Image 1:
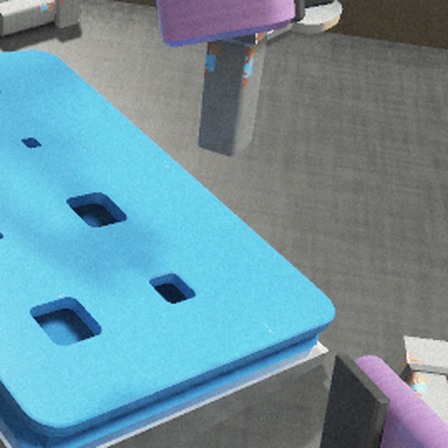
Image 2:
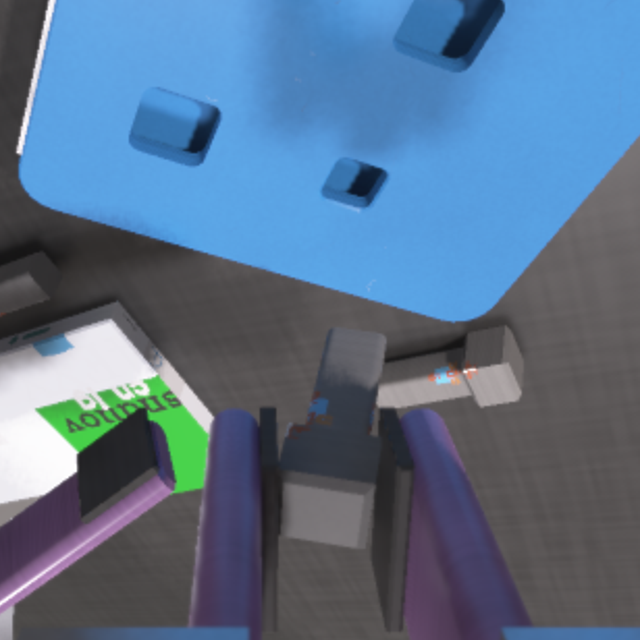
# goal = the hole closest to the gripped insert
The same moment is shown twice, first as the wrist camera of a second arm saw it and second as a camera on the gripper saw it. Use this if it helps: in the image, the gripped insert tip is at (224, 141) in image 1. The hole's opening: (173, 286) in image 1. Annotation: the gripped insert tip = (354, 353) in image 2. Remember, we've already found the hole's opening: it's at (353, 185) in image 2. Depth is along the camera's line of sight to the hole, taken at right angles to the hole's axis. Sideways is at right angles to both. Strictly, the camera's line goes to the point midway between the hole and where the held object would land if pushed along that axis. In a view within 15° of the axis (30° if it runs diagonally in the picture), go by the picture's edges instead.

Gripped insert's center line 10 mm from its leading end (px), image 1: (231, 90)
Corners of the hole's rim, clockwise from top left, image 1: (146, 279), (175, 270), (199, 294), (170, 304)
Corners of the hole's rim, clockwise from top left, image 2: (340, 156), (390, 173), (366, 212), (317, 197)
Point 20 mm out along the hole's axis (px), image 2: (358, 279)
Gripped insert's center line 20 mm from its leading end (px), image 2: (333, 454)
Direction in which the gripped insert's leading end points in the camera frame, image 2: [0.20, -0.69, 0.70]
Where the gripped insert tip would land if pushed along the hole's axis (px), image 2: (347, 178)
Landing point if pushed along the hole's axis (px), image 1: (165, 285)

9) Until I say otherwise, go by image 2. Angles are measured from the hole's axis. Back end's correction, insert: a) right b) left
a

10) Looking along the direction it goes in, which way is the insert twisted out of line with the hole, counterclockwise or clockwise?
It's twisted 21° counterclockwise out of line.

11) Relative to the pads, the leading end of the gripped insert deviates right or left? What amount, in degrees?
Right, 11°

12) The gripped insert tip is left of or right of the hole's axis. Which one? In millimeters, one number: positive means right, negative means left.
-0.9

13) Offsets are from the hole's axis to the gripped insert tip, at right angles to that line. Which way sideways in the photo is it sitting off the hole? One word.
left

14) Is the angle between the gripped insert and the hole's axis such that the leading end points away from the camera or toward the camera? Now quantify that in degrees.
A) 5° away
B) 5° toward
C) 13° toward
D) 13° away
D

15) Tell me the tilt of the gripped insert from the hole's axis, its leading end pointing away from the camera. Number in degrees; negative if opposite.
+13

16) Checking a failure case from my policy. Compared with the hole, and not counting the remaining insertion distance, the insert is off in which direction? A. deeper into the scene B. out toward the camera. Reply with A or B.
B

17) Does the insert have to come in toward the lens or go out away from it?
out
